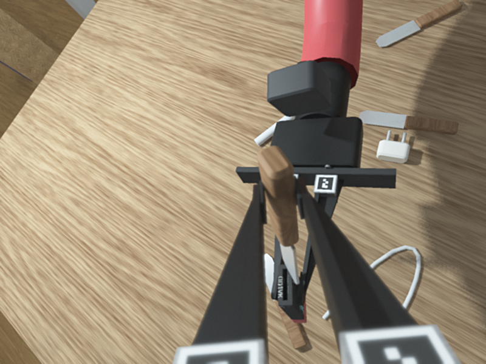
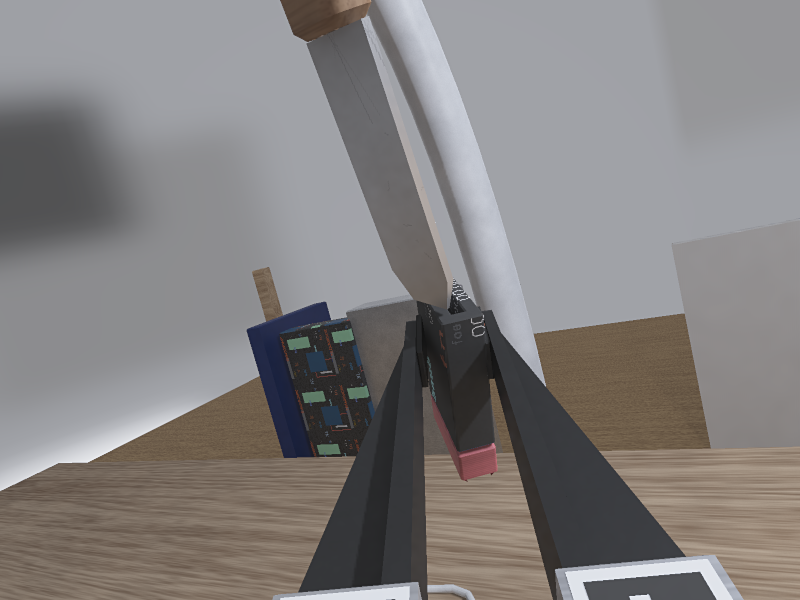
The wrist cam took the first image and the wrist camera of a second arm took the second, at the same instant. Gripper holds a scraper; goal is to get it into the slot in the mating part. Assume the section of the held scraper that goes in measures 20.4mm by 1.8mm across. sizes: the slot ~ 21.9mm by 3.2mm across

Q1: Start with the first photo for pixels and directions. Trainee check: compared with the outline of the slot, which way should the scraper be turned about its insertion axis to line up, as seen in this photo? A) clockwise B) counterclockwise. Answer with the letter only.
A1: A
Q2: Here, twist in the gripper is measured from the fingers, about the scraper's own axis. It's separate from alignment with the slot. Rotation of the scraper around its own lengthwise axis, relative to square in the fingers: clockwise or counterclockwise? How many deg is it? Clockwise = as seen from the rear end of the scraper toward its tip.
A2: counterclockwise, 19.8 degrees
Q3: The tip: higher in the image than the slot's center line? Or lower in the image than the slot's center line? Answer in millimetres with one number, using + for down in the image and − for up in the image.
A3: -5.4
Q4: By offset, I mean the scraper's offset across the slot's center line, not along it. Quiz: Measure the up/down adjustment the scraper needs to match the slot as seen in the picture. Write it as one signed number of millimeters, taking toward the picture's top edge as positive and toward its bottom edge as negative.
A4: -5.4 mm
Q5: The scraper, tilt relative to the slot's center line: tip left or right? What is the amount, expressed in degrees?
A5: left, 10.4 degrees
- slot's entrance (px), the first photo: (285, 284)
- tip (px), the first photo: (291, 274)
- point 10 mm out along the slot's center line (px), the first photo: (281, 278)
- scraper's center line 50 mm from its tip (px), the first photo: (286, 242)
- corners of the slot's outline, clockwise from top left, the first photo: (282, 268), (287, 268), (287, 300), (282, 300)
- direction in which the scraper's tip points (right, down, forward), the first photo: [0.18, 0.60, 0.78]
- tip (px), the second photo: (431, 303)
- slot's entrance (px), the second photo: (444, 294)
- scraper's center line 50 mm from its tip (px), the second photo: (354, 86)
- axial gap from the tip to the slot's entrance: 1.2 mm
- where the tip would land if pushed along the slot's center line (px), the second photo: (431, 308)
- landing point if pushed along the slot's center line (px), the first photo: (291, 275)
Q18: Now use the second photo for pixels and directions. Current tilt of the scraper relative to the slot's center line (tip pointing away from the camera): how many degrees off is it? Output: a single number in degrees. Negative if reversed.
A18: 2.6
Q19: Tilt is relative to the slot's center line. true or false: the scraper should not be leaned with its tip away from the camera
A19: true
